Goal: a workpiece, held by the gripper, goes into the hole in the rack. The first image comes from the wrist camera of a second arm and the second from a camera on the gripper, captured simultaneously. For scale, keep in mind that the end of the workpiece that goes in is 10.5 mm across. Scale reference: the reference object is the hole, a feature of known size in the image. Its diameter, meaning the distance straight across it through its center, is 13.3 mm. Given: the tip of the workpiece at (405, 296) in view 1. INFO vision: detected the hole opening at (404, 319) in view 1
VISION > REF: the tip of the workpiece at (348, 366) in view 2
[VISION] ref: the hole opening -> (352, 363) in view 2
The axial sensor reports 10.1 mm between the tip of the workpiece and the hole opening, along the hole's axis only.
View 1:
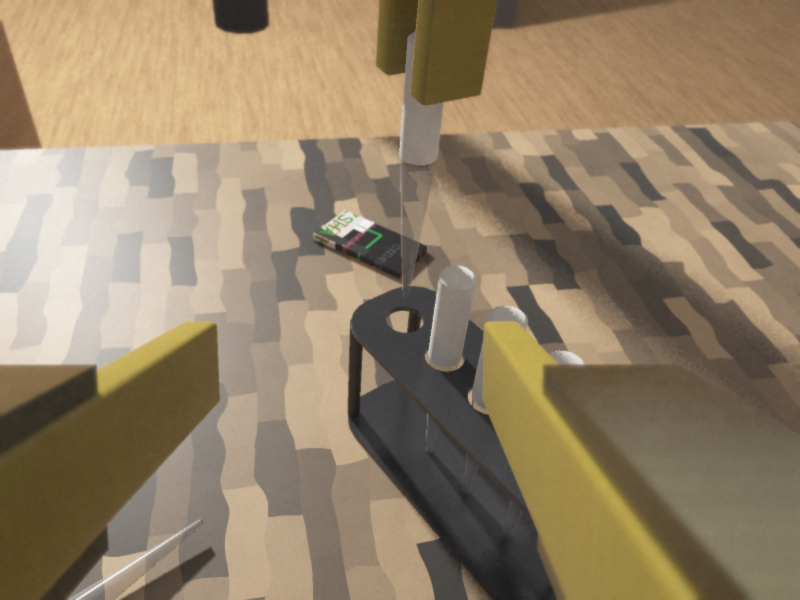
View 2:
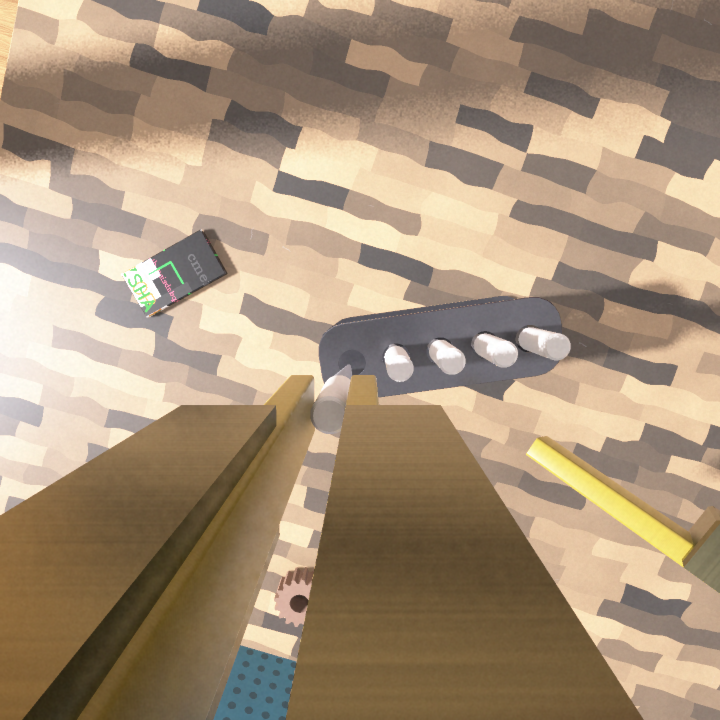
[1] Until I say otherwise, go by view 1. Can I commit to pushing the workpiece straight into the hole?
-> Yes. It's lined up and straight, so guide it straight in.
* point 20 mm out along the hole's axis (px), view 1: (409, 275)
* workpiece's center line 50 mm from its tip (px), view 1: (417, 167)
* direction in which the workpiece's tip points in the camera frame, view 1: [-0.06, 0.75, 0.65]
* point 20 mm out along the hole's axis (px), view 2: (350, 370)
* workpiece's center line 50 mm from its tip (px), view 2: (340, 388)
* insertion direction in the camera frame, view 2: [0.01, -0.14, 0.99]
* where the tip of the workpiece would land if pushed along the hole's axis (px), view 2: (349, 363)
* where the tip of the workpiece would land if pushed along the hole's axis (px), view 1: (403, 317)
